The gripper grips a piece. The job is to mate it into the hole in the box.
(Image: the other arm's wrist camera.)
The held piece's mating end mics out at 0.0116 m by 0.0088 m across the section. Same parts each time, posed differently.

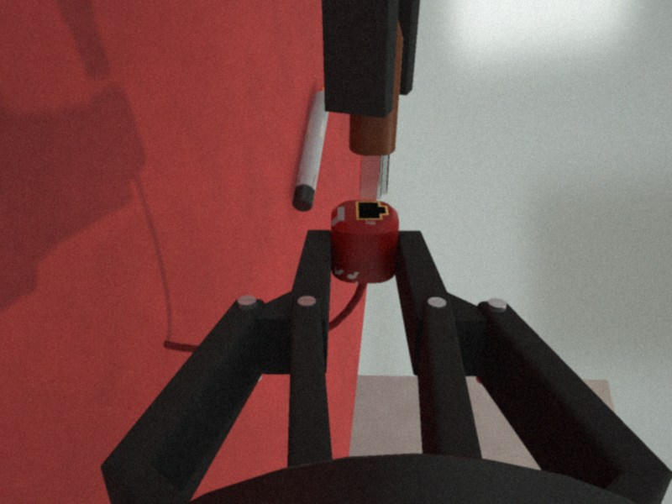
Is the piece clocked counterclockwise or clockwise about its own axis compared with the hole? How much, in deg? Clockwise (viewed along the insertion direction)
0°
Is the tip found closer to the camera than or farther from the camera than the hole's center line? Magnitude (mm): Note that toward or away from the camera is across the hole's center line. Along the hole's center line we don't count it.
0.0 mm
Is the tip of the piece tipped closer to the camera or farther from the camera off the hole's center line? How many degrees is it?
0°
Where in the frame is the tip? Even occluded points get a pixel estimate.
(369, 191)
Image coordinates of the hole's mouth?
(368, 210)
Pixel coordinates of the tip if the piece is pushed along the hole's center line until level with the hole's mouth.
(369, 210)
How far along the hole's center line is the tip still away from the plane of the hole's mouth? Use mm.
6.9 mm

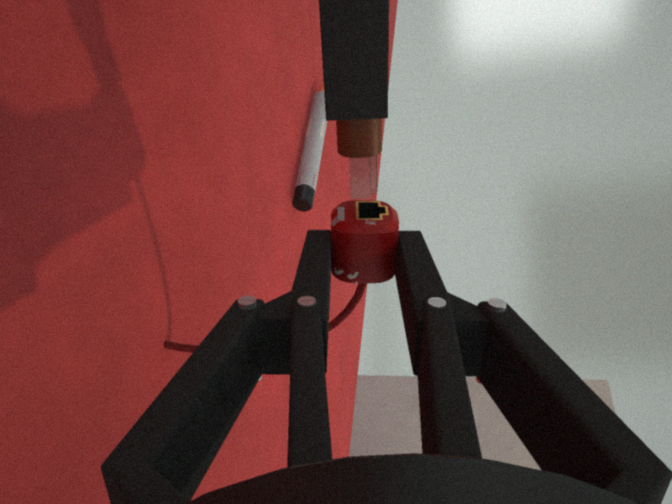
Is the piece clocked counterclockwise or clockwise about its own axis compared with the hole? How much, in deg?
0°
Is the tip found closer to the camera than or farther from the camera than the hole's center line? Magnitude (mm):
4.7 mm farther
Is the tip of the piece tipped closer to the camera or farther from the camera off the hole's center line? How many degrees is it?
0°
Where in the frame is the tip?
(360, 191)
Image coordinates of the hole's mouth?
(368, 210)
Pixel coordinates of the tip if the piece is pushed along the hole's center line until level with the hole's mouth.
(360, 203)
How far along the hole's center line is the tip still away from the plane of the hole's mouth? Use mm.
4.5 mm

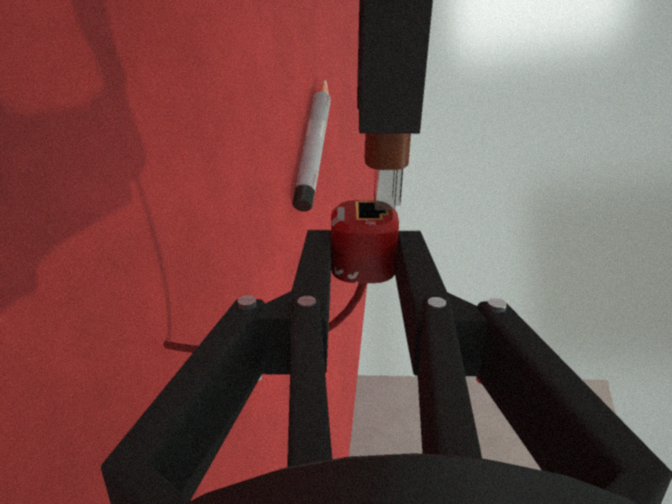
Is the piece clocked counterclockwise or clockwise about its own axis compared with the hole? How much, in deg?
0°
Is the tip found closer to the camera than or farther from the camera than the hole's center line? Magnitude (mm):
5.7 mm farther
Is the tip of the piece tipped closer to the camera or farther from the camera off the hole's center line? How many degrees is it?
0°
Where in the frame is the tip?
(383, 202)
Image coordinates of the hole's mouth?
(368, 210)
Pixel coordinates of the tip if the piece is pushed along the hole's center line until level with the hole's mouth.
(383, 203)
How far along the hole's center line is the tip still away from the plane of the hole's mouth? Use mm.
0.1 mm
